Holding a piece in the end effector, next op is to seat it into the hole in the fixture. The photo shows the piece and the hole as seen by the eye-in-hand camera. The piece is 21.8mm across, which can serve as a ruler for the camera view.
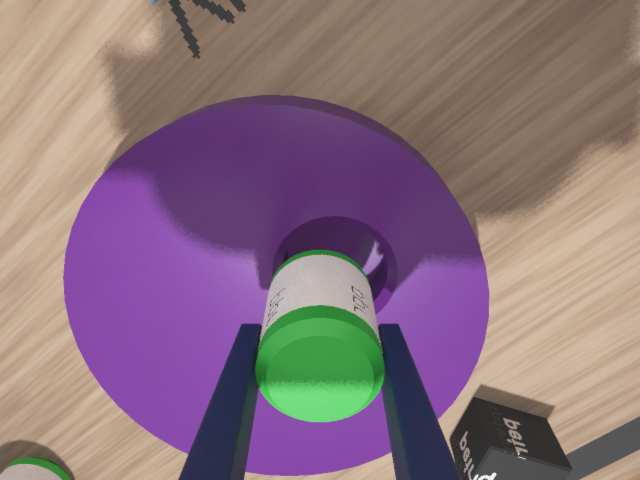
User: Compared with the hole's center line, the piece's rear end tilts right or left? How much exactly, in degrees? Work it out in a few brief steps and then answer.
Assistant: Leading end at [320, 290]
20 mm back along its center line: [320, 346]
If it were straight, that would be at [315, 344]
The difference has a component of 4.8 px right
At about 5.51 px/mm, that's 4.8 / 5.51 = 0.9 mm
Its rear end leans asin(0.9 / 20) = 3° that way, so its leading end points left
So: right, 3°
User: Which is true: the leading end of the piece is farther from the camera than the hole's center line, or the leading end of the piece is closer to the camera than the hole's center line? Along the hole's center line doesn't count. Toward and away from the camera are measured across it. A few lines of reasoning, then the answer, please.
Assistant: Leading end at [320, 290], hole at [334, 274]
Gap along the axis ≈ 1.9 mm
Pushed straight in, it lands at [320, 286]
Its miss has a component of 12.7 px farther from the camera
Scale that way ≈ 4.03 px/mm
Offset = 12.7 / 4.03 = 3.2 mm
So: farther
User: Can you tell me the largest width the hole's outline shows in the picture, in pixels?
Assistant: 107 px
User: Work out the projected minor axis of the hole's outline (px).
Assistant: 95 px
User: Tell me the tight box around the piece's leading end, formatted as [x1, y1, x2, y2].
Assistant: [279, 254, 360, 325]
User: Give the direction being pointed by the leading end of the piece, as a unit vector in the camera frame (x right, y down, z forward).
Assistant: [0.00, -0.41, 0.91]
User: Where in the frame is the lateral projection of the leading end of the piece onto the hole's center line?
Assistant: [334, 279]
